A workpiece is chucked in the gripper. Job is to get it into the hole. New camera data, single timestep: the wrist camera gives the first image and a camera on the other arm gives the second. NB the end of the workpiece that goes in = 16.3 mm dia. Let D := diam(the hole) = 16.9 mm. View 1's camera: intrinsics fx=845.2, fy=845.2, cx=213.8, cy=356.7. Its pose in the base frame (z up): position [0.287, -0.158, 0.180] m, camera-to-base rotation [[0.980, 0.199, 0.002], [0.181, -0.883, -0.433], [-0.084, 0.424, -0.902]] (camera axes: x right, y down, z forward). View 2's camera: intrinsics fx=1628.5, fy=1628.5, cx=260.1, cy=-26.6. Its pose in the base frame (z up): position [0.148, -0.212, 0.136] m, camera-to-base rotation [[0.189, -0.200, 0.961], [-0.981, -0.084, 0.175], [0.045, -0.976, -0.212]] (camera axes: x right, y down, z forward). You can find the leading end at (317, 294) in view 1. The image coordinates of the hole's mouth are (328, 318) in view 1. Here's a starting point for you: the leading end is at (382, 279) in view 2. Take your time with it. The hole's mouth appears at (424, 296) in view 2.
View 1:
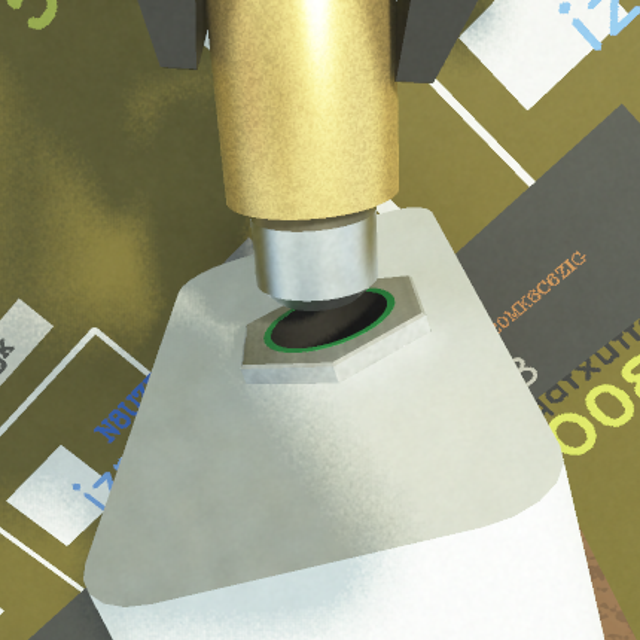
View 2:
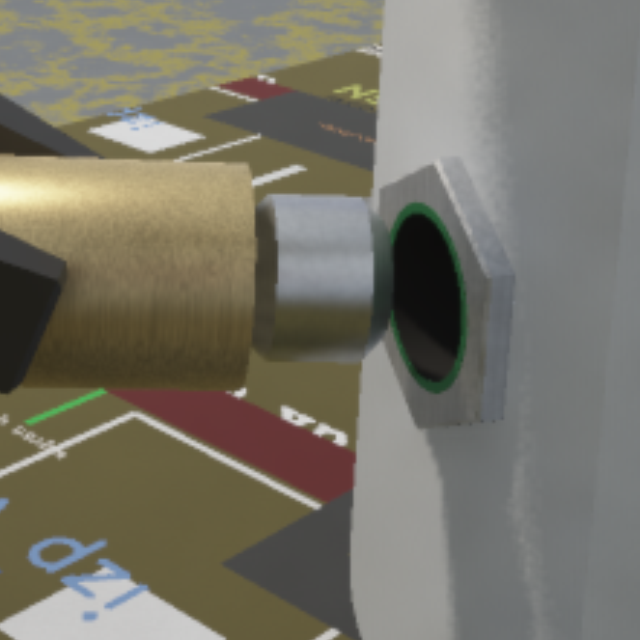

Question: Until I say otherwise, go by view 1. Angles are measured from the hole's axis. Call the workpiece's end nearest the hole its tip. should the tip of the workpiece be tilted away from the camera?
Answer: no

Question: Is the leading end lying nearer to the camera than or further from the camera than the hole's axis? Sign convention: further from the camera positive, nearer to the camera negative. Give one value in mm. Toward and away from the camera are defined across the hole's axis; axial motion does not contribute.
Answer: -2.3
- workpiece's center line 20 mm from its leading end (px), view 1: (308, 146)
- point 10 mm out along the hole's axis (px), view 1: (306, 254)
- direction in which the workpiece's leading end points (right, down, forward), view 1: [0.11, 0.89, 0.44]
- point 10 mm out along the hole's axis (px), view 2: (332, 306)
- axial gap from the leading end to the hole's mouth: 4.9 mm
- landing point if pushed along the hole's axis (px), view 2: (426, 275)
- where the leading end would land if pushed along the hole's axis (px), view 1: (328, 325)

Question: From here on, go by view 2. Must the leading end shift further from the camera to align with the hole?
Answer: yes

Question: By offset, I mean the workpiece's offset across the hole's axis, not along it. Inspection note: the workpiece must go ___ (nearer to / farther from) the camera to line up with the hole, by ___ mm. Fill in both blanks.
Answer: Farther from, 1.1 mm

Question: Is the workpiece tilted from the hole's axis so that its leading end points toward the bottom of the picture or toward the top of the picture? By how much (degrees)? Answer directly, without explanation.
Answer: 7.1° down

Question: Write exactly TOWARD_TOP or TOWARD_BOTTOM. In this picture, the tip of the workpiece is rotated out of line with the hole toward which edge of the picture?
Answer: TOWARD_BOTTOM

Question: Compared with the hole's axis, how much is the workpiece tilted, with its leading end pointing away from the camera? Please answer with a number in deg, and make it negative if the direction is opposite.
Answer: -11.9

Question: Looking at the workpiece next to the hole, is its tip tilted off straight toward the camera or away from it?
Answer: Its tip is tilted off toward the camera.
